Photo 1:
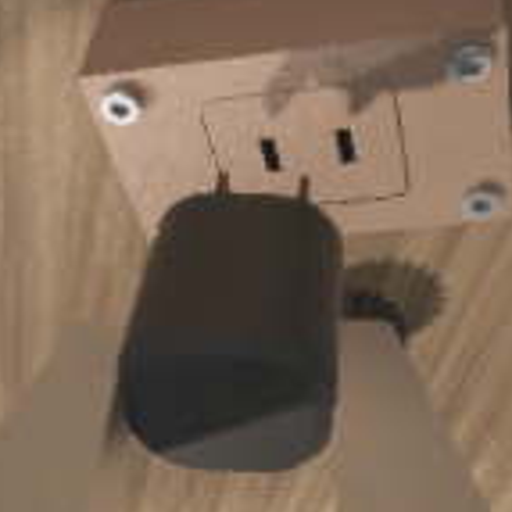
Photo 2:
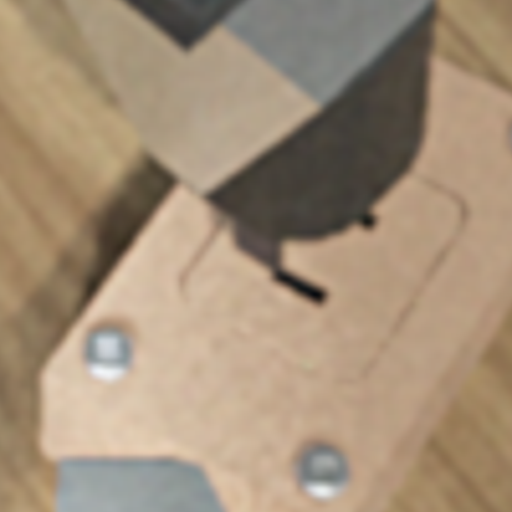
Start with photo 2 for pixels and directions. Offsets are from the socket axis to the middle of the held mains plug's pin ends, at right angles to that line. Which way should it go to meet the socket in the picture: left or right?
Right
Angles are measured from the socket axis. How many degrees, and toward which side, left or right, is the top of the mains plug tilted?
5 degrees, left
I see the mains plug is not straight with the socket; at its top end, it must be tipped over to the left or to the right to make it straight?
It must be tipped to the right.
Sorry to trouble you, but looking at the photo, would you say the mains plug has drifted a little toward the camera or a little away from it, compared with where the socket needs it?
toward
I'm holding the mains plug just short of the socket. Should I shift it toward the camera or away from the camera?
I should shift it away from the camera.
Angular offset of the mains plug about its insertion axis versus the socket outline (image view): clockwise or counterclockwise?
clockwise
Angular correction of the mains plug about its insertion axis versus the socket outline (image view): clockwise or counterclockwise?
counterclockwise
